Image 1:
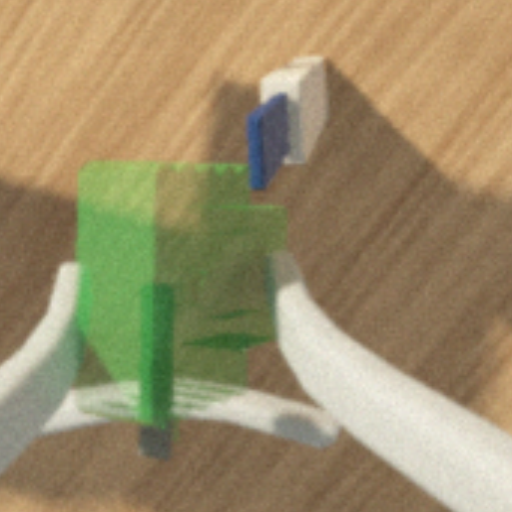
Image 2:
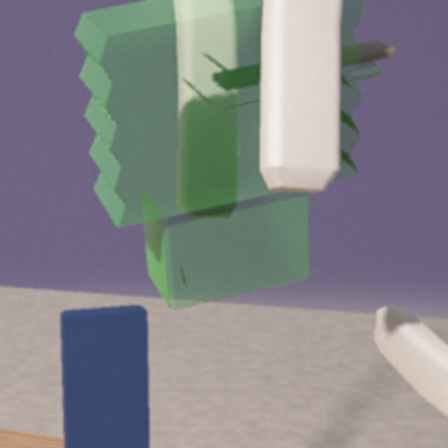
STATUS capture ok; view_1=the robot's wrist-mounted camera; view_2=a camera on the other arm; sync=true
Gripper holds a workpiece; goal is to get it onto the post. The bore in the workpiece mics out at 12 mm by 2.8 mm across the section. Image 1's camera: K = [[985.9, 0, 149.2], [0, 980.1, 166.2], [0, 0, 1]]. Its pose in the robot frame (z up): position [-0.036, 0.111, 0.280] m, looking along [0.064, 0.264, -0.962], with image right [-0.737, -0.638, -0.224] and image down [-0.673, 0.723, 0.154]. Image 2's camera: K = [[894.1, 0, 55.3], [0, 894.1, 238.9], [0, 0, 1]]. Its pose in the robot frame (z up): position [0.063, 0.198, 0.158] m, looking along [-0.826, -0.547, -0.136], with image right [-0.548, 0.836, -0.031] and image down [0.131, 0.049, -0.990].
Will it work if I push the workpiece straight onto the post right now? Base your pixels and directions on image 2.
Not yet. Swing the workpiece's back end 3° right and 21° to the far side, pivoting on its leading end. Move the workpiece 16.6 mm left and 5.0 mm to the near side. Then push it straight on.

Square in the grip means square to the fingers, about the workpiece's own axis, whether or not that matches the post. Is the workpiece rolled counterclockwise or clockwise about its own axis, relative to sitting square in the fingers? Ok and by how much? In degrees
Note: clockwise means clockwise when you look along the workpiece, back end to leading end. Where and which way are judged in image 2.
Clockwise, 5°

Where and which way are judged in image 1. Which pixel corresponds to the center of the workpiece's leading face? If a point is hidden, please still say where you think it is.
(255, 270)

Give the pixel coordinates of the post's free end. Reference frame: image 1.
(255, 153)

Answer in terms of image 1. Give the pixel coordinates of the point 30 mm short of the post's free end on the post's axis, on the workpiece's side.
(226, 188)

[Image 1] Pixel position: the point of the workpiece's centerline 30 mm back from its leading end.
(148, 287)

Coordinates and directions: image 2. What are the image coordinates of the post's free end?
(103, 308)

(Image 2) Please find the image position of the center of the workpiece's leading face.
(227, 275)

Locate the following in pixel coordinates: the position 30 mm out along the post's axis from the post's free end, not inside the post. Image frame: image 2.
(98, 79)

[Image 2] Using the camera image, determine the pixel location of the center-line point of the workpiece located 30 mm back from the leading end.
(217, 63)

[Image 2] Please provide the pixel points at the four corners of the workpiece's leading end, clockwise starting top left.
(147, 273), (279, 243), (312, 278), (171, 311)

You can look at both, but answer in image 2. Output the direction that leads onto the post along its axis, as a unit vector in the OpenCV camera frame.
[0.03, 0.99, 0.14]

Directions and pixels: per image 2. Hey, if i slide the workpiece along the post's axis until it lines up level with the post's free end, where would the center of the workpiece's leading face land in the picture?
(227, 299)

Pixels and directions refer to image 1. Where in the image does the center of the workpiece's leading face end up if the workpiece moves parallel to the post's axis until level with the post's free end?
(258, 264)

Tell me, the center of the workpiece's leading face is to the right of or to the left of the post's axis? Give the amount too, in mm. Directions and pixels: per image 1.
Right, 0.6 mm
